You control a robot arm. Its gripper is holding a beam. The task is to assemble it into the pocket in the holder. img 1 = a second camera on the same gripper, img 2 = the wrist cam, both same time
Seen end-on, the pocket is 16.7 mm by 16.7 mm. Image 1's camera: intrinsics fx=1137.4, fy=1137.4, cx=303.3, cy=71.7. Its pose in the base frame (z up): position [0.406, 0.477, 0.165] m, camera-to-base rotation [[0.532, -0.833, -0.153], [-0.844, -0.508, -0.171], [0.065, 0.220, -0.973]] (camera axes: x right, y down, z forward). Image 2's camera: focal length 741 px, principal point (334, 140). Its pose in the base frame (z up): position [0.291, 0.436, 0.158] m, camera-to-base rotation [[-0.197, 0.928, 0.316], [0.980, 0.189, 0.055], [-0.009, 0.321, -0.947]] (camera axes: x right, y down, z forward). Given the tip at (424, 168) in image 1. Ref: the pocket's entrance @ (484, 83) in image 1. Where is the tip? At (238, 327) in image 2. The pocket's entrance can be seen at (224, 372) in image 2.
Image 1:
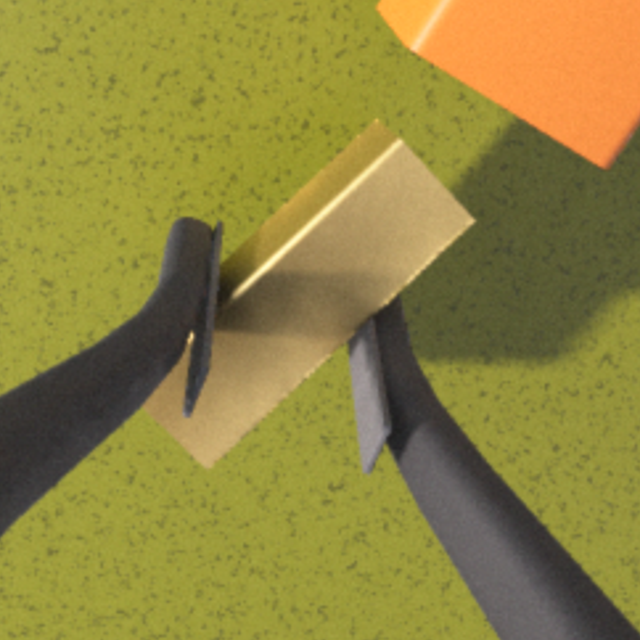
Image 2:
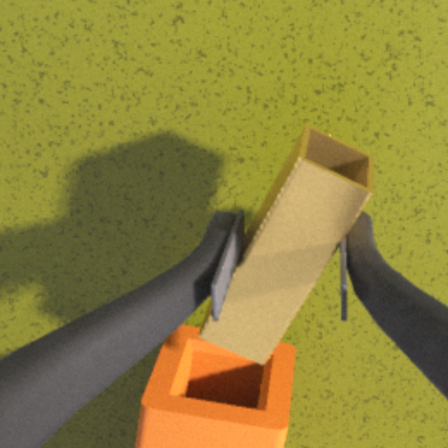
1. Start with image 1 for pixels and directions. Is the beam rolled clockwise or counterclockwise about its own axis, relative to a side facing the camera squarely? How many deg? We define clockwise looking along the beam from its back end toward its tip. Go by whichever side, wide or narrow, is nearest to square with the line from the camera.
Clockwise, 19°
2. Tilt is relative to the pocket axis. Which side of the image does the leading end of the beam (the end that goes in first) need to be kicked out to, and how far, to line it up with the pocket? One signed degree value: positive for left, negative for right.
13°
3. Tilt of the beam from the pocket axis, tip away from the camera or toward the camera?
Away
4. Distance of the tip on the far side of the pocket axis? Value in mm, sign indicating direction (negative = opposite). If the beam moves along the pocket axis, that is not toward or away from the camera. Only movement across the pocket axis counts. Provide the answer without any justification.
-2.5
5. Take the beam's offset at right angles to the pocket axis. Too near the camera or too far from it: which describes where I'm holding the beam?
Too near the camera.
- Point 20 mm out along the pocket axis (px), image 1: (401, 207)
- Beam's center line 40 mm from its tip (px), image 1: (199, 377)
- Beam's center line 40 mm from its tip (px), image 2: (324, 180)
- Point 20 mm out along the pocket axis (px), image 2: (239, 294)
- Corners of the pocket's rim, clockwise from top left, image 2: (194, 344), (266, 356), (258, 404), (179, 390)
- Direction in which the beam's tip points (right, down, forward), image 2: [-0.46, 0.79, 0.40]
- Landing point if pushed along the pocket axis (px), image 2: (228, 380)
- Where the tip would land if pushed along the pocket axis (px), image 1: (481, 82)
